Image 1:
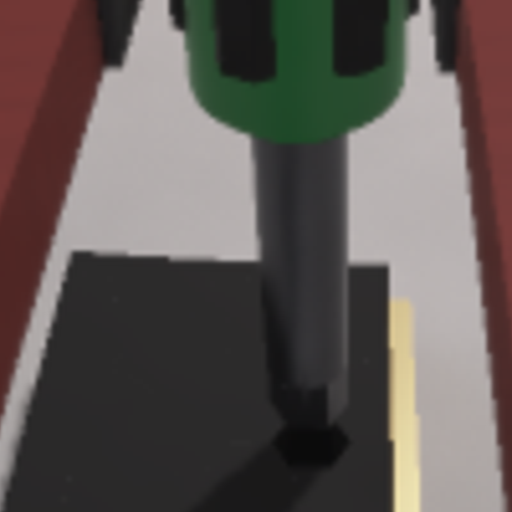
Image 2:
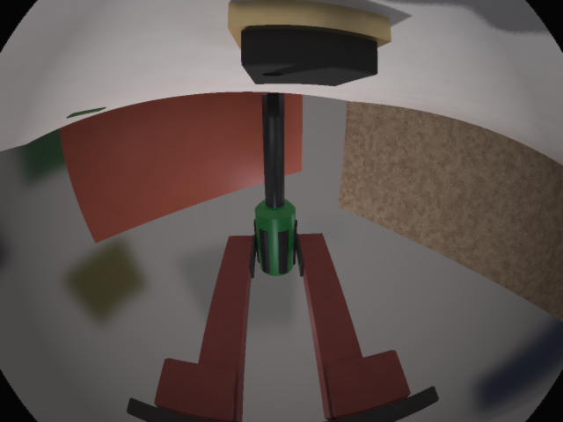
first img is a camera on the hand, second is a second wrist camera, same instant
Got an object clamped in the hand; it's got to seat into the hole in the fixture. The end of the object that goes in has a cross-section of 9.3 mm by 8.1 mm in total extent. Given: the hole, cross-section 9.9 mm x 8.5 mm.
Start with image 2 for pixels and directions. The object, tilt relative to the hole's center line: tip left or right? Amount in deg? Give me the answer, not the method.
Right, 0.1 degrees
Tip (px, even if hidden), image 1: (309, 405)
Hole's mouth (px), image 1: (311, 441)
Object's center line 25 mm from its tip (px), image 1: (304, 275)
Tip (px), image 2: (273, 93)
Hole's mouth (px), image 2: (272, 74)
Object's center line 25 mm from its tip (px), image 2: (273, 150)
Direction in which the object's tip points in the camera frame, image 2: [-0.01, -0.87, -0.49]
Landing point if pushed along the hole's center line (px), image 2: (272, 74)
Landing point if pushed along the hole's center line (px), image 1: (311, 441)
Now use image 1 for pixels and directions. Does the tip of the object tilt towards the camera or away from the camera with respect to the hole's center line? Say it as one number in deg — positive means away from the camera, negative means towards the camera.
-0.1
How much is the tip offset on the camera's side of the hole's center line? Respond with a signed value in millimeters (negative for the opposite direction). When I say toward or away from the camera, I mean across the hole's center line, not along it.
0.0
